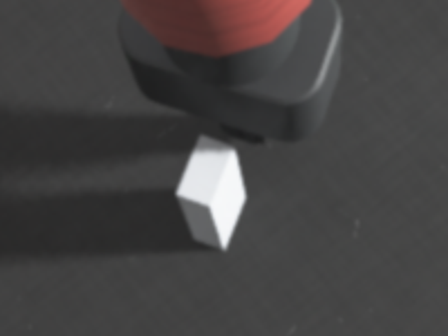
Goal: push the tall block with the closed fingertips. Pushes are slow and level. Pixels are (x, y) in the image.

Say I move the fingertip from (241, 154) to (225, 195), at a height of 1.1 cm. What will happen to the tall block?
It slides along with almost no turn.
